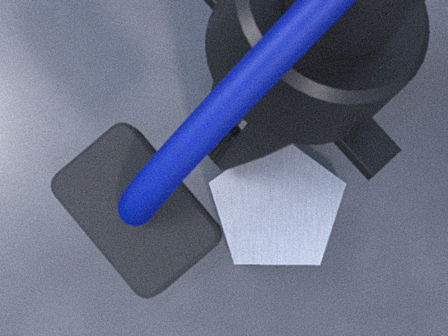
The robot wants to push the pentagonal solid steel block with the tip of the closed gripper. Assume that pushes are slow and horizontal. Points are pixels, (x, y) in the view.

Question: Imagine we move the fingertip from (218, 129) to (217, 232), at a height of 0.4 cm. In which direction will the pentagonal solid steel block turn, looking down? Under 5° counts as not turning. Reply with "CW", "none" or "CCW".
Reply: CCW
